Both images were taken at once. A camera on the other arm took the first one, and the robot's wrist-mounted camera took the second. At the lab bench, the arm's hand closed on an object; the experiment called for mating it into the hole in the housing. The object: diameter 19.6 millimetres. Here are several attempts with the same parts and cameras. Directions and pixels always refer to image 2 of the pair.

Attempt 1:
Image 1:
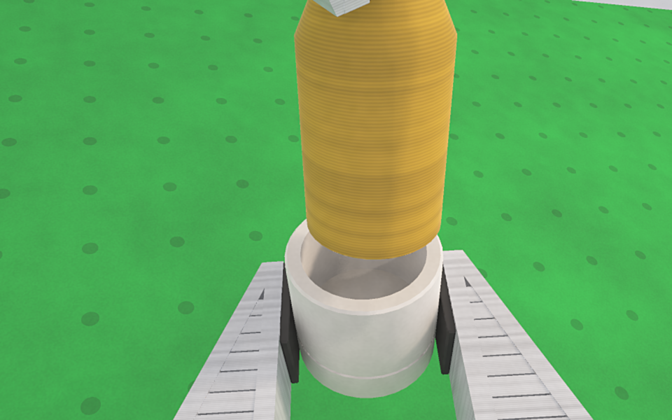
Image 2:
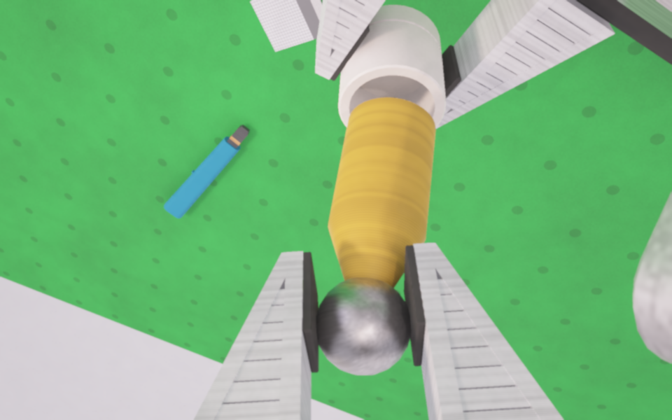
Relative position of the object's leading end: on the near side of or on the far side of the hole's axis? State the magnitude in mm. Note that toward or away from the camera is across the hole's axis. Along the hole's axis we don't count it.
Near side, 2.7 mm
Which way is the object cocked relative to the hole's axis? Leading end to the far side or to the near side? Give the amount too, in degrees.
Near side, 7°
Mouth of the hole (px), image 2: (391, 109)

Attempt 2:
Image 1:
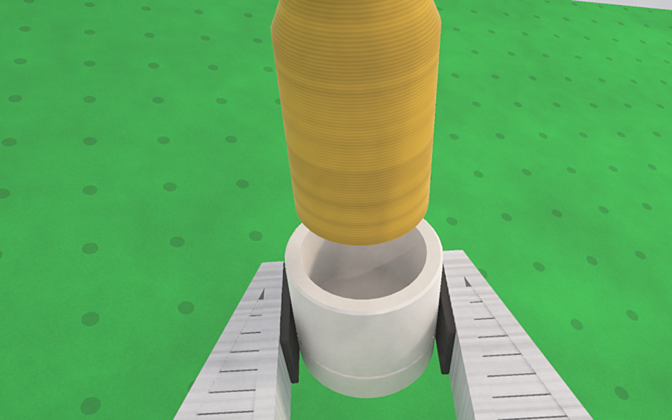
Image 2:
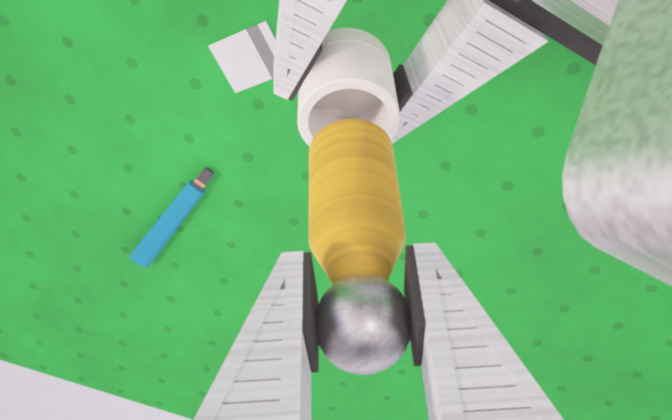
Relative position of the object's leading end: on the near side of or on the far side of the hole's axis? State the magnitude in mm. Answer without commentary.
0.0 mm
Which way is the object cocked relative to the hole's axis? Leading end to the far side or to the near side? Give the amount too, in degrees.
0°
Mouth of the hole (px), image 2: (348, 122)
